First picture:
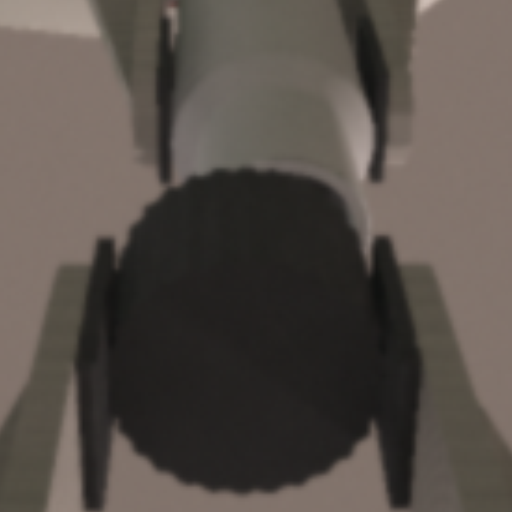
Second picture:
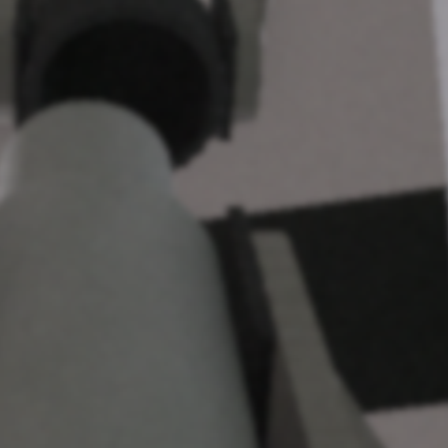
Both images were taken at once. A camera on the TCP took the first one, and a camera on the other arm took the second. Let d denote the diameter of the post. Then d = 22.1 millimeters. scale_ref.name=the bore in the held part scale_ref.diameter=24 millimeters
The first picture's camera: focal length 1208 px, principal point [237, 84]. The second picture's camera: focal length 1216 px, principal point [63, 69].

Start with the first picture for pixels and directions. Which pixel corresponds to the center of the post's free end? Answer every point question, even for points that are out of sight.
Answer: [284, 236]
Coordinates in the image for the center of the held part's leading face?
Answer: [242, 276]
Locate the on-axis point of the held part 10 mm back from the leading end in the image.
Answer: [244, 329]
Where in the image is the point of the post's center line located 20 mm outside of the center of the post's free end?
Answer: [296, 334]
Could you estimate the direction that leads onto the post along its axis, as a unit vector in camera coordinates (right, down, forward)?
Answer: [-0.03, -0.43, 0.90]
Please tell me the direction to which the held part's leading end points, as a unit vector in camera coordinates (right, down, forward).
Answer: [-0.02, -0.40, 0.92]
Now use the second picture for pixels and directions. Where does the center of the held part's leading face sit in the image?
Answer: [125, 98]
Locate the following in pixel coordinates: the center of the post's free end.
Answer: [84, 177]
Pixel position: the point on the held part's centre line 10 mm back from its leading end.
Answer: [123, 67]
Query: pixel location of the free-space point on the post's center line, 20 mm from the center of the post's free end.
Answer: [82, 108]
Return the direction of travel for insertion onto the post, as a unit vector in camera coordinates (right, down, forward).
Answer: [0.00, 0.41, -0.91]
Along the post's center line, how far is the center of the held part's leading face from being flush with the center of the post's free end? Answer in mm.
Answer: 14.8 mm
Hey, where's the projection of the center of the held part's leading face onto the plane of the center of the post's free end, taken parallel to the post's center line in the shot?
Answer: [130, 149]
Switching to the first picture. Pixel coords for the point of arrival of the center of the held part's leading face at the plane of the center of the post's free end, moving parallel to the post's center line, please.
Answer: [238, 208]
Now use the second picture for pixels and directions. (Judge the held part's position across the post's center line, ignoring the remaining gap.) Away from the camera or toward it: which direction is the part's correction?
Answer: Away from the camera.
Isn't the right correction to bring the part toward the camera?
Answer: No
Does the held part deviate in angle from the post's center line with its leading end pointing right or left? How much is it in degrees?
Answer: Left, 1°
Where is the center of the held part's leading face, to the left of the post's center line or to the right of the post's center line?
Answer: Right
